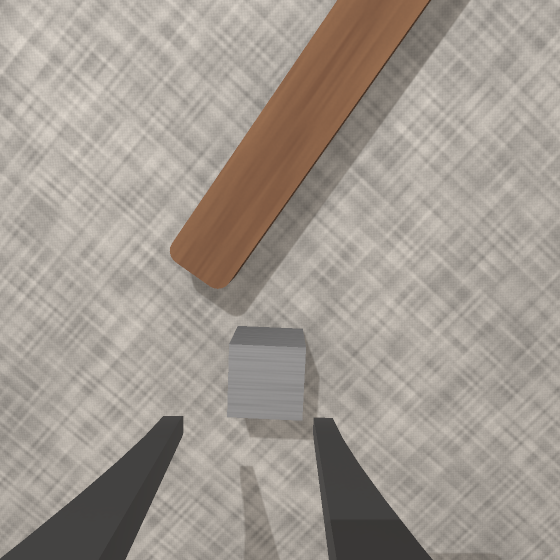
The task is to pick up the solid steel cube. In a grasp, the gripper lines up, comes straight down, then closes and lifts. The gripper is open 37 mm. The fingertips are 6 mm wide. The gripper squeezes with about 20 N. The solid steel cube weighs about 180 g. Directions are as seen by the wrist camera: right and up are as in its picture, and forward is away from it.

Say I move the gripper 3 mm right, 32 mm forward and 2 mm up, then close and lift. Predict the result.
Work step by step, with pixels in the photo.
Open fingertips: (212, 388) and (314, 389)
Their height above the table: 34 mm
Way in: clear.
Between the pads: nothing. They close 5 mm short of it.
Answer: The fingers miss it, and close on air.

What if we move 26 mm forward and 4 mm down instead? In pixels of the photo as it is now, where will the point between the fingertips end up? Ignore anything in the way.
(254, 409)

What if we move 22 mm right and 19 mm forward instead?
(320, 404)

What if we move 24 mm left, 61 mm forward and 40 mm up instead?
(203, 283)

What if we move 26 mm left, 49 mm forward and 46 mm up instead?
(192, 268)
